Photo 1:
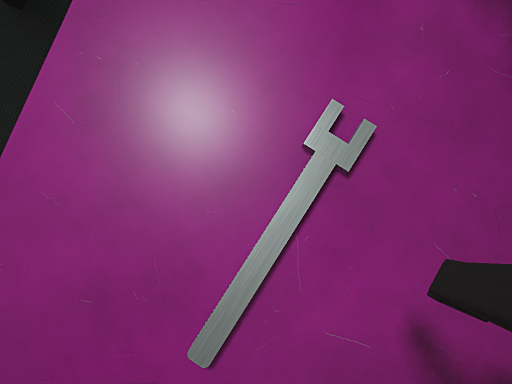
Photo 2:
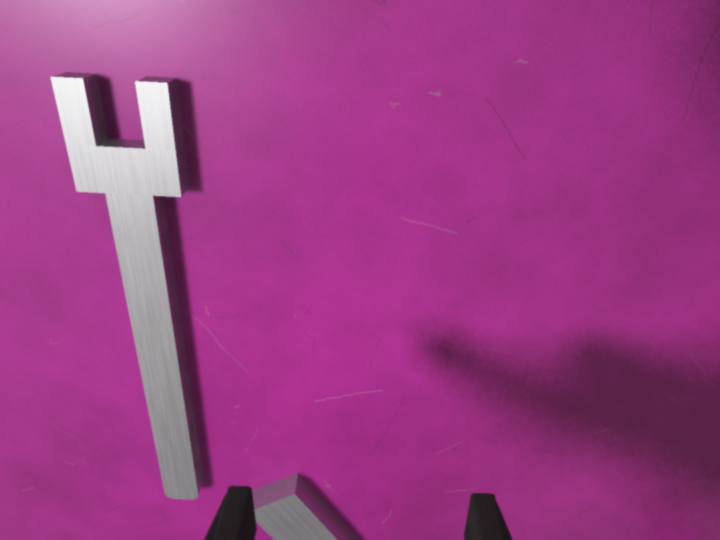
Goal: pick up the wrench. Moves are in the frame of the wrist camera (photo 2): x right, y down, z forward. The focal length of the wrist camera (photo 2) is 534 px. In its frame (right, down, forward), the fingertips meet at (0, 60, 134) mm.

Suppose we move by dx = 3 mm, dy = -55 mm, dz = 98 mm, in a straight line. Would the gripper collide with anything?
Yes.

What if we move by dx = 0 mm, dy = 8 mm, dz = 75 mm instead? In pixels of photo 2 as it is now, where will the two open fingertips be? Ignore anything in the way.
(292, 443) and (428, 447)

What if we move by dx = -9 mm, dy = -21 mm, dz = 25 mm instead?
(242, 400) and (420, 405)

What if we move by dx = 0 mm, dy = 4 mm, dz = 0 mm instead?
(254, 523) and (466, 530)

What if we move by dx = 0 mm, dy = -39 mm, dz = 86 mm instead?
(295, 320) and (424, 323)

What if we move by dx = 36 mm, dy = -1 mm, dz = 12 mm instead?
(395, 483) and (591, 489)

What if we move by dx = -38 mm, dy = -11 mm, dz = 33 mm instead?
(152, 424) and (322, 428)
